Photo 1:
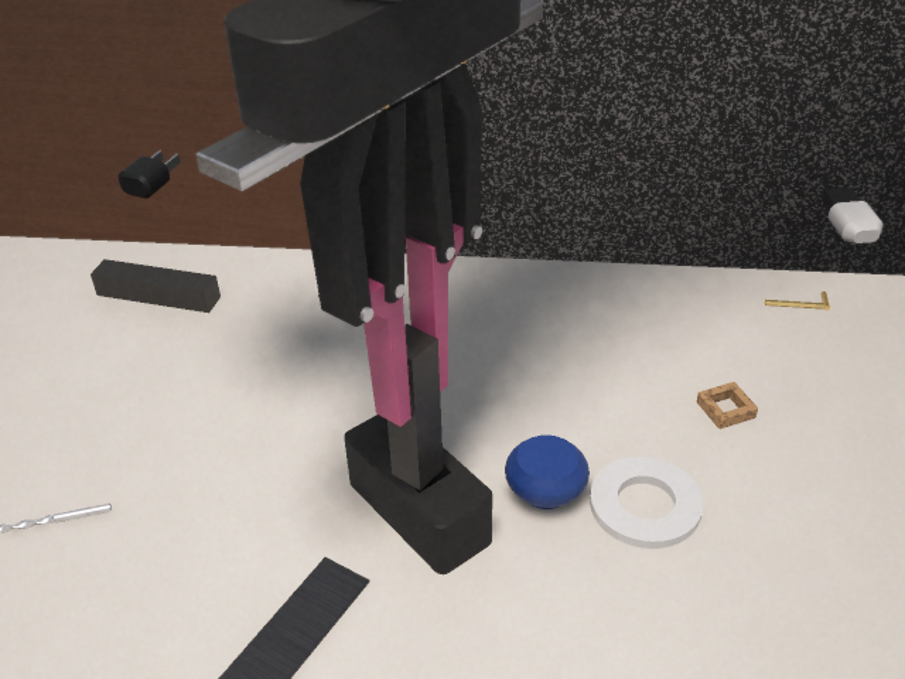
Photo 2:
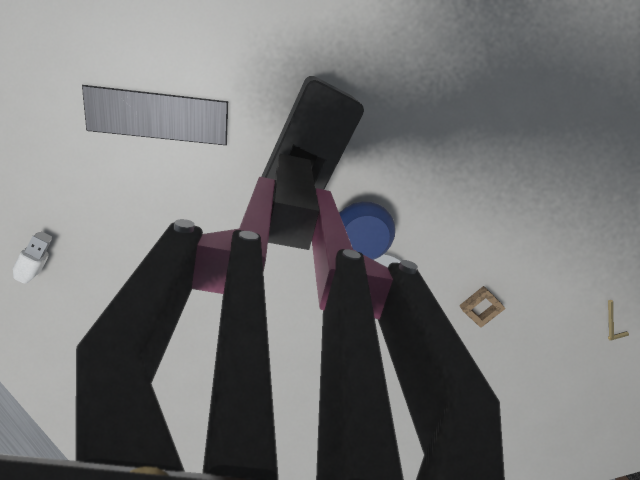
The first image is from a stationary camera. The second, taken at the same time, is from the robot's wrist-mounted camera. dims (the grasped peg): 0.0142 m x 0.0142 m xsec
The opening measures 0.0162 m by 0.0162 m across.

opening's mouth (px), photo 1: (423, 469)
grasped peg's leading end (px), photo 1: (417, 471)
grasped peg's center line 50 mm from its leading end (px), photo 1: (411, 375)
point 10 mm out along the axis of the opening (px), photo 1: (422, 452)
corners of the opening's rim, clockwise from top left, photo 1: (394, 467), (426, 448), (451, 471), (419, 491)
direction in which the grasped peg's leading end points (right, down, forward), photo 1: [0.02, 0.77, 0.64]
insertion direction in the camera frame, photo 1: [0.02, 0.77, 0.64]
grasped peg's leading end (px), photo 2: (291, 171)
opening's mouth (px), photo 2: (302, 168)
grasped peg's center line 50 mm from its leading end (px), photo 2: (292, 209)
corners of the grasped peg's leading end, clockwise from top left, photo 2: (279, 153), (310, 159), (303, 189), (273, 183)
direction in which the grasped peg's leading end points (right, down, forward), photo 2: [-0.06, -0.41, 0.91]
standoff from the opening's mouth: 4 mm
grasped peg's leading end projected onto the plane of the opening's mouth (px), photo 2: (291, 169)
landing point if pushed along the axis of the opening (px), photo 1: (418, 478)

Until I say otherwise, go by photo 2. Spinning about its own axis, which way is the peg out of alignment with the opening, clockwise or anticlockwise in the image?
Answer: It's out anticlockwise.

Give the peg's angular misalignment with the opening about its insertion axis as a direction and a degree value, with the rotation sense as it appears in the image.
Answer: anticlockwise 13 deg
